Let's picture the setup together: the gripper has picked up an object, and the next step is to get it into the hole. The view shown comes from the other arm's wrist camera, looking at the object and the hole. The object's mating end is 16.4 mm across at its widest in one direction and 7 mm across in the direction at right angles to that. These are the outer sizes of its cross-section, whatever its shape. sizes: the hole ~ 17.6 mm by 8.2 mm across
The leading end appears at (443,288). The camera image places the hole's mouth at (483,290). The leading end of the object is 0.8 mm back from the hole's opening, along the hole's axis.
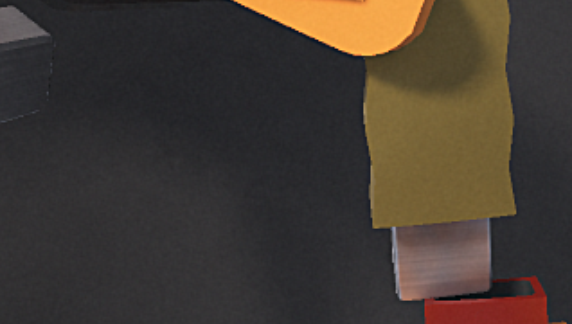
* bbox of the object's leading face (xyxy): [397, 274, 490, 301]
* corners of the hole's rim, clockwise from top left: (433,285), (529,279), (536,294), (433,301)
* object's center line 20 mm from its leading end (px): (436,182)
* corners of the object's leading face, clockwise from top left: (397,284), (482,274), (490,291), (400,301)
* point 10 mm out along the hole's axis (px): (481,237)
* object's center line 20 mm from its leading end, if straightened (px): (438,179)
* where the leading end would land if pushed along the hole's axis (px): (443,292)
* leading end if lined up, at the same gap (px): (483,286)

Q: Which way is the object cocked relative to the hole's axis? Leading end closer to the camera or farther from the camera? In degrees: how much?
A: 8° farther

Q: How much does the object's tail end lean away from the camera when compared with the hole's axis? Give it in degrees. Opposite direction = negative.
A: -8

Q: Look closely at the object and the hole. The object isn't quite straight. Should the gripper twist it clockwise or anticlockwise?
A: clockwise

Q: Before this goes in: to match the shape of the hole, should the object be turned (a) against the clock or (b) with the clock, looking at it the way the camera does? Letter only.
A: b

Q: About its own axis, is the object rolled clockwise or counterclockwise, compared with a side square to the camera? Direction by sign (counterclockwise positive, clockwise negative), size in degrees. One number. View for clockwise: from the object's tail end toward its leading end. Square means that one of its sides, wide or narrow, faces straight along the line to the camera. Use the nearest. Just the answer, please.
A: 7
